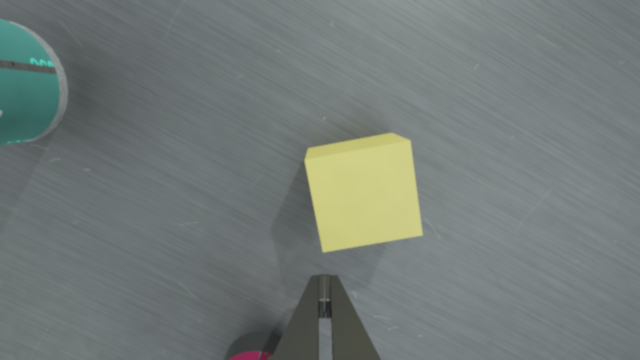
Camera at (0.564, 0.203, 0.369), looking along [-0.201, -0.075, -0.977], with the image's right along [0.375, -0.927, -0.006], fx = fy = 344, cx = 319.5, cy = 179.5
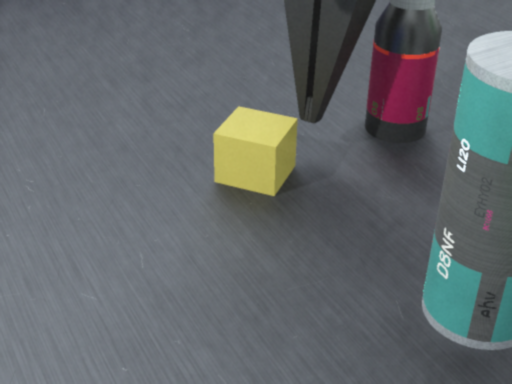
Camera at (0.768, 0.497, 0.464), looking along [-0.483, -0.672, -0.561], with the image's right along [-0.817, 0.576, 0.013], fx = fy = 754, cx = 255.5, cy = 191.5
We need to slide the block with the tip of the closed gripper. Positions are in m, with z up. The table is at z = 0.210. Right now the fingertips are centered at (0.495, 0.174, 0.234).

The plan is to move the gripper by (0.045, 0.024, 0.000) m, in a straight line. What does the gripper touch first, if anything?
The block

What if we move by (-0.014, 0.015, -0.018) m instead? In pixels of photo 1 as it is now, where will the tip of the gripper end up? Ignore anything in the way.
(284, 276)
